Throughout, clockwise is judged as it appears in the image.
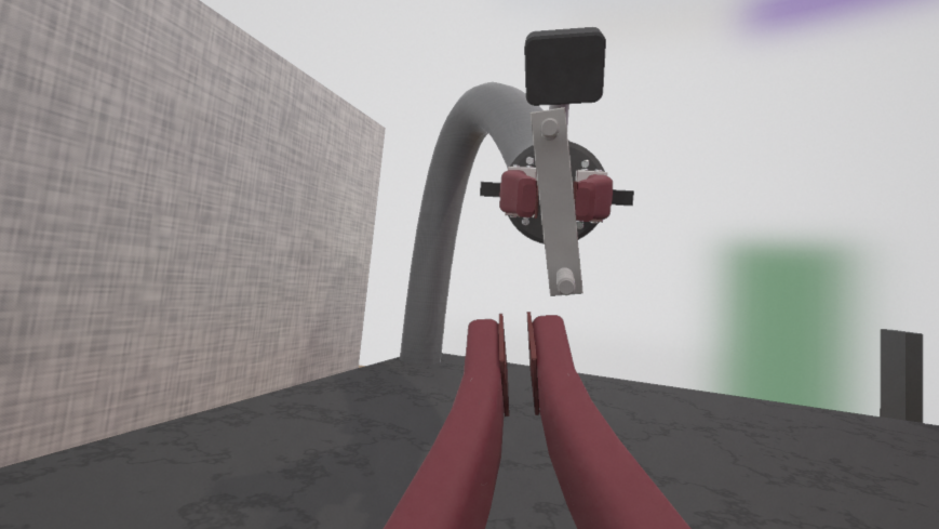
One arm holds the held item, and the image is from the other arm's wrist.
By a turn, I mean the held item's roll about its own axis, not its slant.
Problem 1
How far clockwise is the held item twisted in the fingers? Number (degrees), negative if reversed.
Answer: -10.5
